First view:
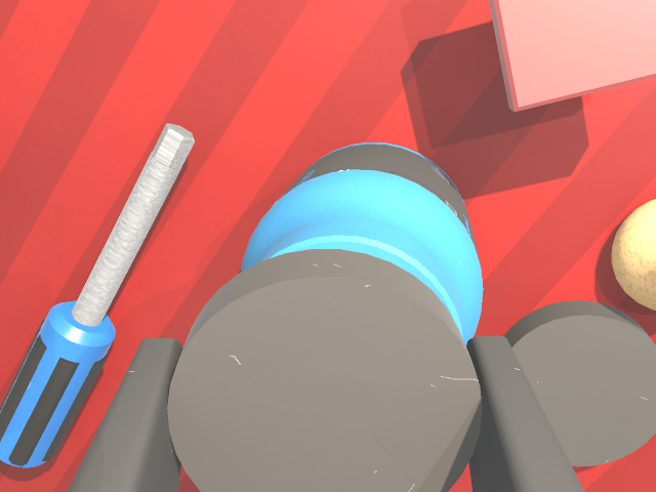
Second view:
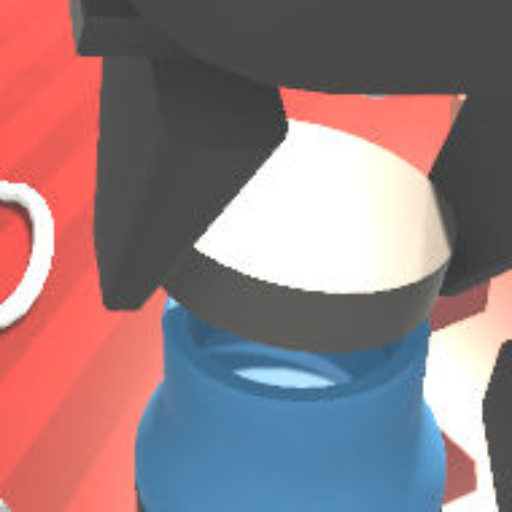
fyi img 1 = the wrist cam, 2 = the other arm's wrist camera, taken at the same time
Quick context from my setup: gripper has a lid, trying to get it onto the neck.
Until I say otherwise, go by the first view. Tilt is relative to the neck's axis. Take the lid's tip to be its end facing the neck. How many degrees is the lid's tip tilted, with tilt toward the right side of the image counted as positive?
-9°

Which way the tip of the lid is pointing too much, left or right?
It points too much to the left.

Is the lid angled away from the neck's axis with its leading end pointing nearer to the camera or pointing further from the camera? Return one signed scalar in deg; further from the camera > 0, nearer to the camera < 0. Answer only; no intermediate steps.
-1
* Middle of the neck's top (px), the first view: (343, 350)
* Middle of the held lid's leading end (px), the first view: (324, 380)
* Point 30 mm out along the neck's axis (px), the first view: (320, 437)
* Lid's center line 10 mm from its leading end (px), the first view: (325, 414)
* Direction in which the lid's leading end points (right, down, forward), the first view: [-0.01, -0.35, 0.94]
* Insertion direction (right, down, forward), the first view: [0.14, -0.29, 0.95]
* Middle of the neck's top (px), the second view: (295, 314)
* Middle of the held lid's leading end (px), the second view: (287, 253)
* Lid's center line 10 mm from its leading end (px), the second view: (299, 203)
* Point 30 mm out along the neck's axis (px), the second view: (302, 163)
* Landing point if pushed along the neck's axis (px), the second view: (285, 314)
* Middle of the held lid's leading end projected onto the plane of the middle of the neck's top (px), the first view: (334, 348)

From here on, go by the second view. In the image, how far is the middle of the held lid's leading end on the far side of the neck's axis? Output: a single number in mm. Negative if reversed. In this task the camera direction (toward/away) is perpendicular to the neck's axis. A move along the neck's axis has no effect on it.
-0.4
